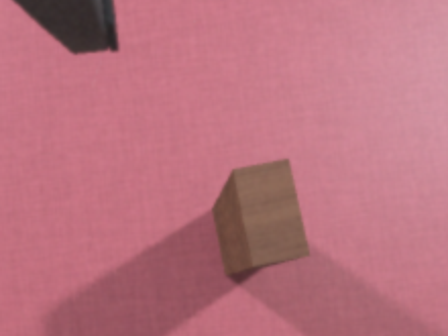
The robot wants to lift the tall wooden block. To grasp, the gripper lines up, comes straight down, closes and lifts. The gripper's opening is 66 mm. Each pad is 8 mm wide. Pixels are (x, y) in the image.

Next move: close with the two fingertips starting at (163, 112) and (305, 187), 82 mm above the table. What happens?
A finger catches its edge, and pushes it aside.
